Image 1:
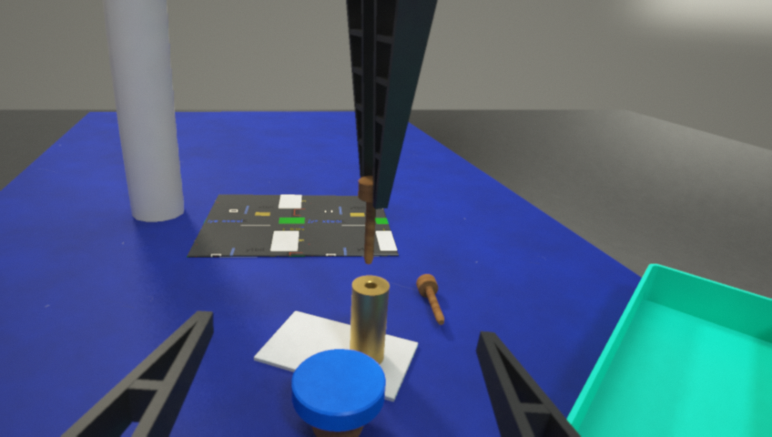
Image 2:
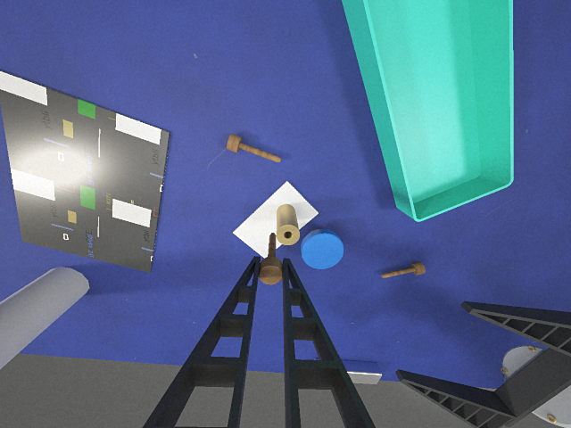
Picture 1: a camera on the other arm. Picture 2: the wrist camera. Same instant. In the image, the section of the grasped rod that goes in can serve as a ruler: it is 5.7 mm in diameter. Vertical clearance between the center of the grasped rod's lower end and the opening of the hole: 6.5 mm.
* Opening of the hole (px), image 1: x=370, y=285
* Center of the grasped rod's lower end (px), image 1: x=368, y=262
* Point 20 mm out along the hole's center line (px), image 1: x=372, y=253
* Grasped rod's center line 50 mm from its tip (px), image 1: x=372, y=182
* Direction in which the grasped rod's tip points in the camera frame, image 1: [-0.05, 0.91, 0.40]
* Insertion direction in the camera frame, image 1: [-0.06, 0.91, 0.40]
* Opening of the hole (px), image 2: x=288, y=235
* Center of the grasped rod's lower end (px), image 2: x=272, y=234
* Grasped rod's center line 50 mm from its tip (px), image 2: x=270, y=274
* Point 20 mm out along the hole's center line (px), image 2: x=289, y=247
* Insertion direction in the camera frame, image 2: [-0.03, -0.40, 0.91]
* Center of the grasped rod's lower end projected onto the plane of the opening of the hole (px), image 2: x=273, y=230
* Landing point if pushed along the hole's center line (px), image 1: x=367, y=272

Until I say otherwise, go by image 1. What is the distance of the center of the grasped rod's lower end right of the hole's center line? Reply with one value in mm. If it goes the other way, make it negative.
-2.1

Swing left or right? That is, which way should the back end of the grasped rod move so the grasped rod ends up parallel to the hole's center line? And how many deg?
Right, 0.4°

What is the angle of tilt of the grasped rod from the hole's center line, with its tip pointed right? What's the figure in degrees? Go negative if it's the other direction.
+0.4

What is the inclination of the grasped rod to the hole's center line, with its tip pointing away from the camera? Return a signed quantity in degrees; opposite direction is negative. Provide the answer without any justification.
+0.2

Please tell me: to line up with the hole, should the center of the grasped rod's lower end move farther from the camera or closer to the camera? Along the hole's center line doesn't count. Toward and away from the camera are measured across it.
Closer

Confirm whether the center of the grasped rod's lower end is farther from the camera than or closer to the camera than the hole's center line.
Farther

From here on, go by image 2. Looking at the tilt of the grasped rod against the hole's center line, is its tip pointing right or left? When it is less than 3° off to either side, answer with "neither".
neither
